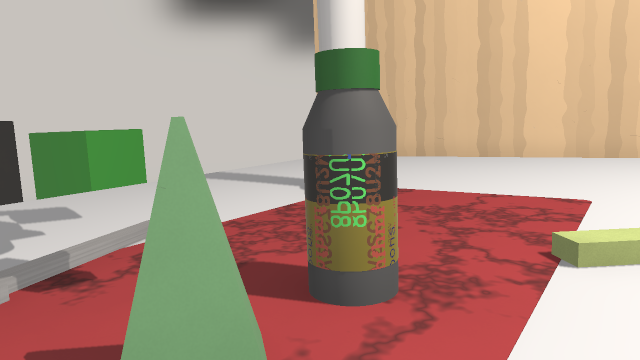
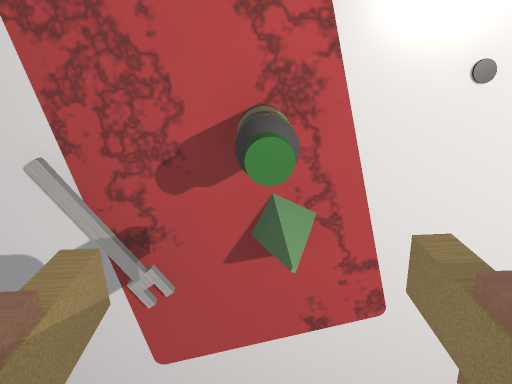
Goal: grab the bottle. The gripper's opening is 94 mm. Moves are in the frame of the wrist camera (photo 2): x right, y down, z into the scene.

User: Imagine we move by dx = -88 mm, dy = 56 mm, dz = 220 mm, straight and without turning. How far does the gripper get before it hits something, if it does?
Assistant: All the way

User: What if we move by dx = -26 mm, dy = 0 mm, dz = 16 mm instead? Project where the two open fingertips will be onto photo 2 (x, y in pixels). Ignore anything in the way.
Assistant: (53, 263) and (315, 252)

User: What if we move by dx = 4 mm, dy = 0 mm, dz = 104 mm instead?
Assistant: (183, 235) and (341, 228)
